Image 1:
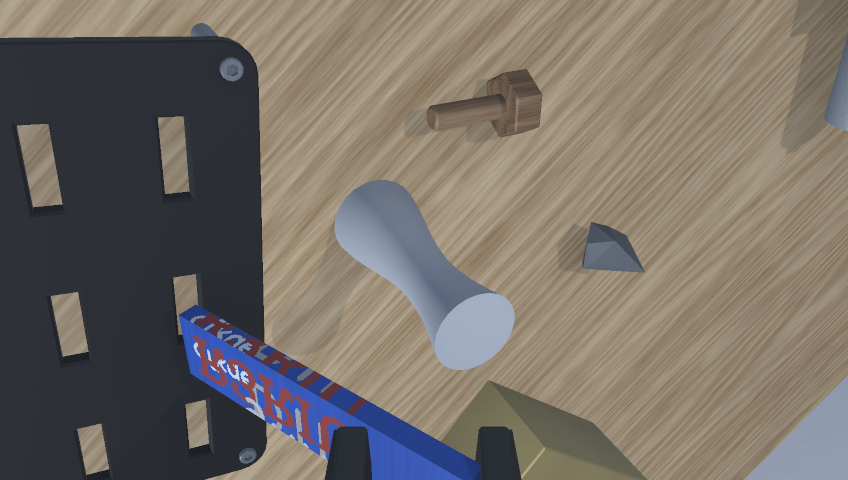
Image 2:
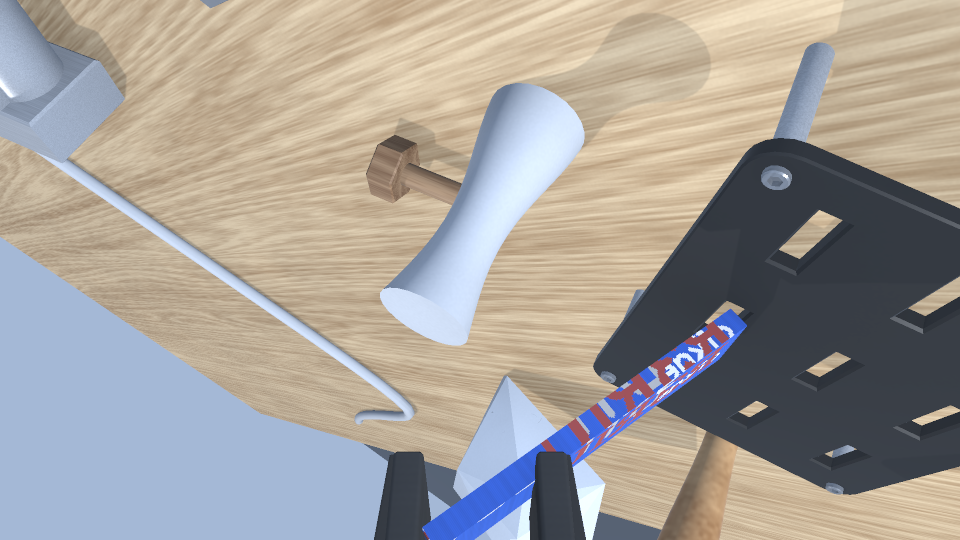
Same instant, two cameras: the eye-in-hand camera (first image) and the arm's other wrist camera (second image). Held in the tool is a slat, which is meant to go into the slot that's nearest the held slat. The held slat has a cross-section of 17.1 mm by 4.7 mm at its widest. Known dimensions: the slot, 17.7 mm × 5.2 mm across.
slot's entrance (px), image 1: (188, 310)
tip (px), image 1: (192, 339)
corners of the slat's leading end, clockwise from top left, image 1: (177, 314), (195, 304), (206, 362), (189, 373)
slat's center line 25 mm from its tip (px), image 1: (271, 386)
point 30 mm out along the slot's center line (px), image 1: (216, 392)
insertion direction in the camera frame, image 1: [-0.44, -0.47, 0.77]
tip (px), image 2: (725, 334)
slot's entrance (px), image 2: (721, 323)
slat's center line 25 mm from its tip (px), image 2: (637, 398)
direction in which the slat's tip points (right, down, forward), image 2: [0.82, -0.48, 0.31]
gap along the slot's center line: 0.0049 m
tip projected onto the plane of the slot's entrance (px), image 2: (731, 315)
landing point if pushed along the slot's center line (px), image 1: (188, 327)

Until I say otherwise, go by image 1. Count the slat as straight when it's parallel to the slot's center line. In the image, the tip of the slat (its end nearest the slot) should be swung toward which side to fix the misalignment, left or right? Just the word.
right

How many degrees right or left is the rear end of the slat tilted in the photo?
29° right.

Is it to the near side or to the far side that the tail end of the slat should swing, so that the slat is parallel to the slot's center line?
near side

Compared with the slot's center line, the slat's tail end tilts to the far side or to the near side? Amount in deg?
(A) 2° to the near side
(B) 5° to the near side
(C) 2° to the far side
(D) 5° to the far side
D

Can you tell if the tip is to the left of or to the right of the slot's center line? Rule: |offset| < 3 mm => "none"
none

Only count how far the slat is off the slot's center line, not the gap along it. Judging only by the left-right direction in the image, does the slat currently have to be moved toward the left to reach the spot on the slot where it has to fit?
No

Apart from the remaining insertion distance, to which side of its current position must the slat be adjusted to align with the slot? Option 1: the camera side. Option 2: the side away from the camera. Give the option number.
1

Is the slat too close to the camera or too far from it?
Too far

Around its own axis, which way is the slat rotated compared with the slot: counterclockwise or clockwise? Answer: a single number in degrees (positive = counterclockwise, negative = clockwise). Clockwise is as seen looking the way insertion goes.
5

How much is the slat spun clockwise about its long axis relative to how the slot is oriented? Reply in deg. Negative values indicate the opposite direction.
-5
